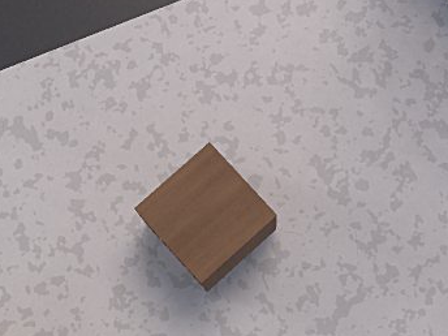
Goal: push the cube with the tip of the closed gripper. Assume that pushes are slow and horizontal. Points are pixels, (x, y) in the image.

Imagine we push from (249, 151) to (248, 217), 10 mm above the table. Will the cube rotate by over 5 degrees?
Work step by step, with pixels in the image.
In the image, it goes mostly down.
The center of mass is at (208, 219).
The push's line passes right of the center of mass.
Pushing down, right of the center of mass, turns it clockwise.
Answer: Yes
